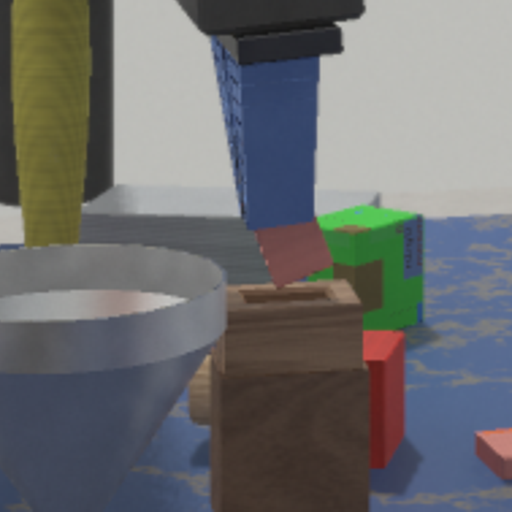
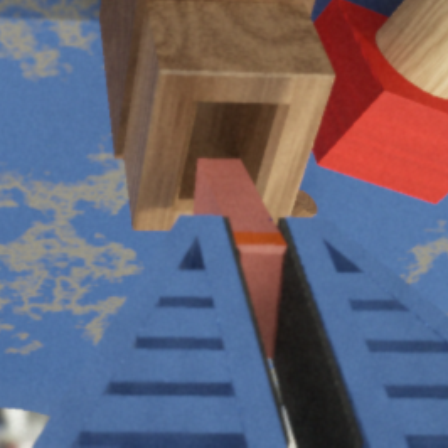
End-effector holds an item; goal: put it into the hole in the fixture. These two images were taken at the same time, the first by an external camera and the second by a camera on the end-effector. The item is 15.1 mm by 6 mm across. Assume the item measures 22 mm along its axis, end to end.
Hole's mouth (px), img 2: [227, 159]
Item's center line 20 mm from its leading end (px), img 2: [251, 294]
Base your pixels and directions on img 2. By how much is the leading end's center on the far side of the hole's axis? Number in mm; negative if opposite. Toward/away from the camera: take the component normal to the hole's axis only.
+2.9
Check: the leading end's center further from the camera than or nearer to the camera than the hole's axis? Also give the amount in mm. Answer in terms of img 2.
Further, 2.9 mm
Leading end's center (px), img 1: [304, 275]
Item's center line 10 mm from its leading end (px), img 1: [289, 237]
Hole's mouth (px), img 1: [287, 294]
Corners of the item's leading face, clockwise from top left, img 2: [201, 160], [234, 161], [225, 249], [192, 249]
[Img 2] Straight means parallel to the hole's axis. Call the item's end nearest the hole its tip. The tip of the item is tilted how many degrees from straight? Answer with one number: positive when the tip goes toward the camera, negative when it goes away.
-20°
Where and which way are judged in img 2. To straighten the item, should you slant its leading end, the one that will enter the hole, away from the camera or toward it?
toward
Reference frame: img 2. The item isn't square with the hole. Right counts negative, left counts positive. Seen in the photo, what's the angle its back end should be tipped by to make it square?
6°
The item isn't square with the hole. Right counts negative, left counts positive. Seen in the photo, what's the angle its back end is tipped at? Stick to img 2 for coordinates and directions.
-6°
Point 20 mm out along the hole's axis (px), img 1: [287, 212]
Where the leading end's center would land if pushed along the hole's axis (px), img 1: [304, 295]
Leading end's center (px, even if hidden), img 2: [213, 205]
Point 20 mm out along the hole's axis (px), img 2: [258, 282]
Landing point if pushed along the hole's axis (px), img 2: [207, 177]
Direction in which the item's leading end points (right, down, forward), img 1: [0.35, 0.93, 0.08]
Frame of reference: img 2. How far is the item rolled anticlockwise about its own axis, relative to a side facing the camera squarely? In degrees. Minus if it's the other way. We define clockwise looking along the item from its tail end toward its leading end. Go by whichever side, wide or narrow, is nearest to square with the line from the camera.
-26
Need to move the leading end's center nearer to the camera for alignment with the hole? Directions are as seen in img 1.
No
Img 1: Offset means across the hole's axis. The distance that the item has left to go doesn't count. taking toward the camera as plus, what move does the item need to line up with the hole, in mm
-1.8 mm
